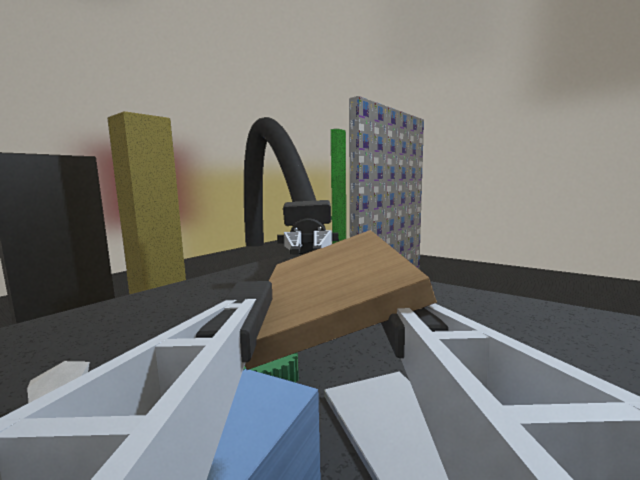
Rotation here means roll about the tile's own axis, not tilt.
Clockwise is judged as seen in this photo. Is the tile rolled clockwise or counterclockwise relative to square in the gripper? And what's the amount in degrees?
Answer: Counterclockwise, 19 degrees
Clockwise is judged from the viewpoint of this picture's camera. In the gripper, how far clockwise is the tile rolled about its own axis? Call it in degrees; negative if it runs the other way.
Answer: -19
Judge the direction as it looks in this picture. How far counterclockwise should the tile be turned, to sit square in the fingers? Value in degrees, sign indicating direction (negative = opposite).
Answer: -19
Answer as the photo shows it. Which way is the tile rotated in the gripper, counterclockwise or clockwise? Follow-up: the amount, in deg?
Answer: Counterclockwise, 19 degrees
